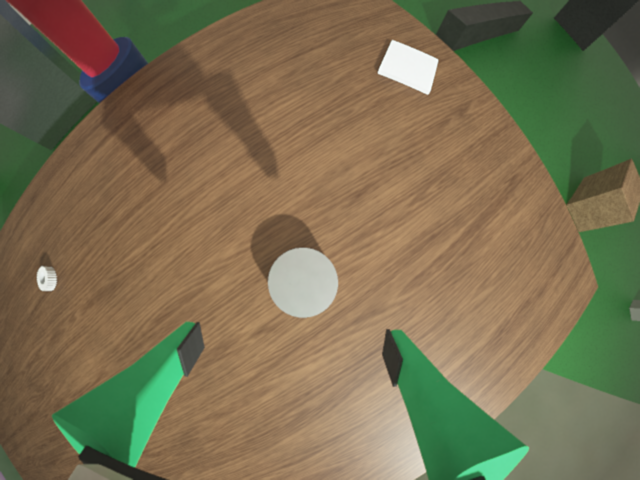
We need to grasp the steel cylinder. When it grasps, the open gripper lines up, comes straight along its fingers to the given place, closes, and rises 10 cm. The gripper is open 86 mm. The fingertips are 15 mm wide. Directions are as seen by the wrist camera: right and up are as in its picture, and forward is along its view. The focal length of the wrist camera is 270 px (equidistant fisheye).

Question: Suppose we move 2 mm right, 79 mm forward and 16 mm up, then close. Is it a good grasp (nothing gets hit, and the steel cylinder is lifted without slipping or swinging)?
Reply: Yes.

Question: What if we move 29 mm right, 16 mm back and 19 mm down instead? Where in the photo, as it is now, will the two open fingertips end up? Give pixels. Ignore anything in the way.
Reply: (255, 393) and (448, 386)

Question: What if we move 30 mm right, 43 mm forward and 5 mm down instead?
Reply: (277, 322) and (413, 322)
